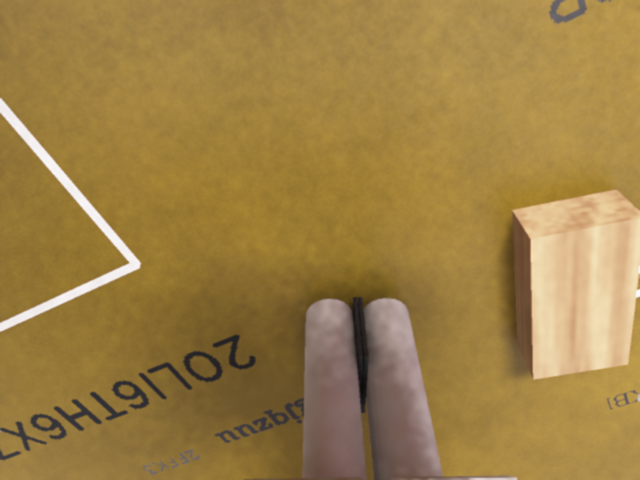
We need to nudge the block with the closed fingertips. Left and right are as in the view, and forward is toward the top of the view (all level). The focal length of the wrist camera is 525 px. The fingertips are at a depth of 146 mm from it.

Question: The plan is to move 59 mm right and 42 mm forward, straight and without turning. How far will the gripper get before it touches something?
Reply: About 34 mm

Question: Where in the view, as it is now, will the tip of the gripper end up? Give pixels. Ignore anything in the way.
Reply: [612, 190]

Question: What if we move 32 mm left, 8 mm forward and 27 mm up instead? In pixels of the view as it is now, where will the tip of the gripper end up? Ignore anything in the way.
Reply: [226, 381]
